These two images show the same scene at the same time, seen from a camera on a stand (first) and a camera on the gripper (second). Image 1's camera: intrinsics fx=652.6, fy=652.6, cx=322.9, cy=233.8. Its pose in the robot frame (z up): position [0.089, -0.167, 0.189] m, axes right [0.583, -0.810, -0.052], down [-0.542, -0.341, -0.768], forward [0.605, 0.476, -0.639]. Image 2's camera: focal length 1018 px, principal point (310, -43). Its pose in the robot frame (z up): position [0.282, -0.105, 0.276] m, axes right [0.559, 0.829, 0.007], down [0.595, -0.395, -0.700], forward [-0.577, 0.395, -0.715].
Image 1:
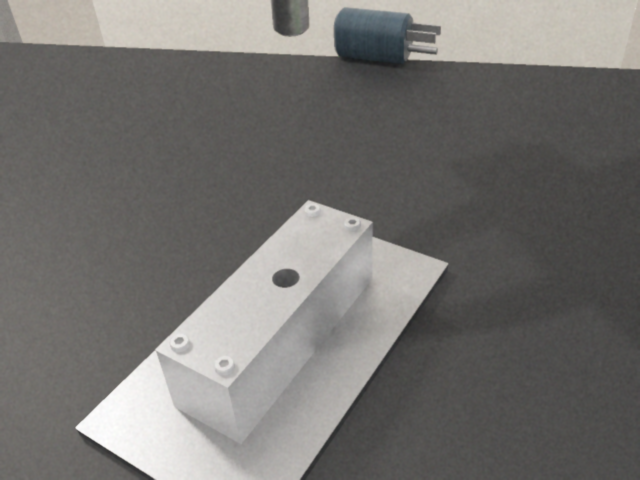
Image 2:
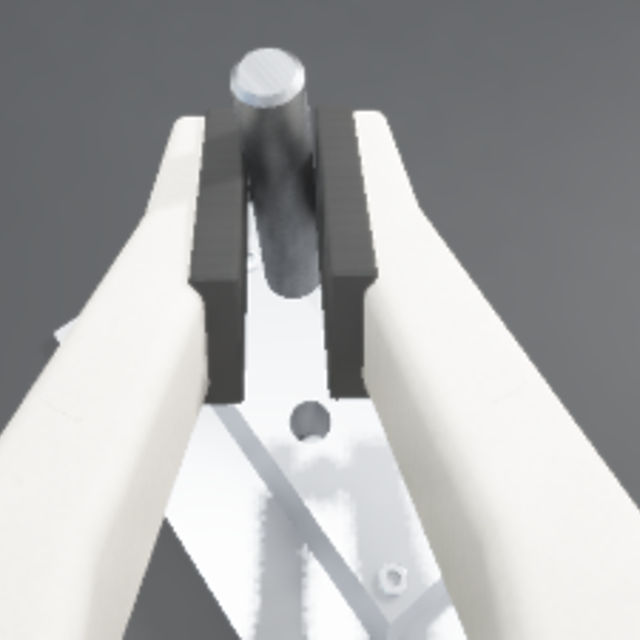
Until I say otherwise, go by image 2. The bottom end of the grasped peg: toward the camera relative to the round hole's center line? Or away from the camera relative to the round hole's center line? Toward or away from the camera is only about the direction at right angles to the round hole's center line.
Toward
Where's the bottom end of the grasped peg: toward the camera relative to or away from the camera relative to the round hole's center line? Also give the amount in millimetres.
Toward, 8.8 mm
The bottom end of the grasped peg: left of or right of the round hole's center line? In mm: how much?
Left, 3.2 mm
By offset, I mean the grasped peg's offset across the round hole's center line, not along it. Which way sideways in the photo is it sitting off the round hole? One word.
left
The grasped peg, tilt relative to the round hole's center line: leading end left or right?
Right
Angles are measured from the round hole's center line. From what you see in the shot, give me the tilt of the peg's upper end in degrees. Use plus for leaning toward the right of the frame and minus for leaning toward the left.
-4°
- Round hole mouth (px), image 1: (285, 278)
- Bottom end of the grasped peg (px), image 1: (291, 30)
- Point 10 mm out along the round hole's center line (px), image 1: (283, 256)
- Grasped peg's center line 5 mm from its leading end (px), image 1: (290, 11)
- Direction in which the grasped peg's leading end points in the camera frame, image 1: [0.04, 0.73, 0.68]
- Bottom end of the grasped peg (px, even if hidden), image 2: (294, 274)
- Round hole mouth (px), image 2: (310, 421)
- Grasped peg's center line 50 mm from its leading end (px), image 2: (268, 85)
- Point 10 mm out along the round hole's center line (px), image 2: (310, 405)
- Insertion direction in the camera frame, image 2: [-0.01, 0.70, 0.71]
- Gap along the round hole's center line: 88.2 mm
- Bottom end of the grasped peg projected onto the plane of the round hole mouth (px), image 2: (295, 462)
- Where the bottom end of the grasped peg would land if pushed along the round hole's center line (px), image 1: (312, 277)
